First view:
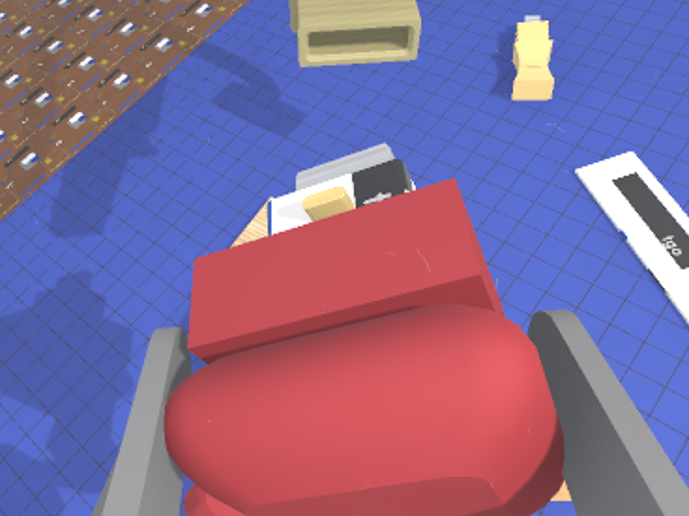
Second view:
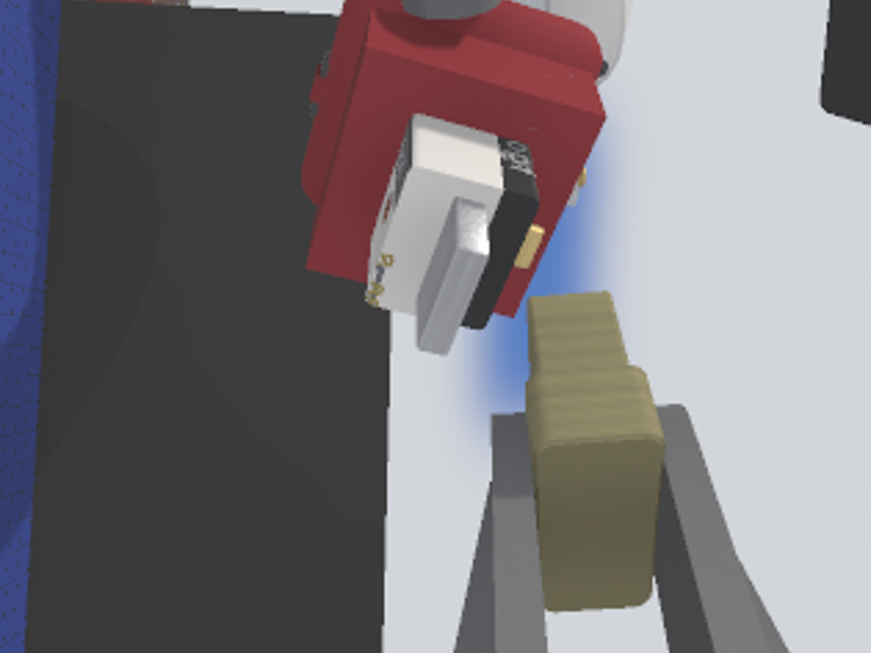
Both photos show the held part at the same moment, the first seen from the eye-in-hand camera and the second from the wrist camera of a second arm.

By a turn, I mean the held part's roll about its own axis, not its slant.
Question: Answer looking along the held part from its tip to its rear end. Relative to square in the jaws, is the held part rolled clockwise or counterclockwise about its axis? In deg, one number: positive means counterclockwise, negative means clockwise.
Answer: -22

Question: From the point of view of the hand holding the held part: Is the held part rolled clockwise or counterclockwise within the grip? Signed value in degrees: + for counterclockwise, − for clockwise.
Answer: +22

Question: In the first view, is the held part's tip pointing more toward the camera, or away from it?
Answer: Away
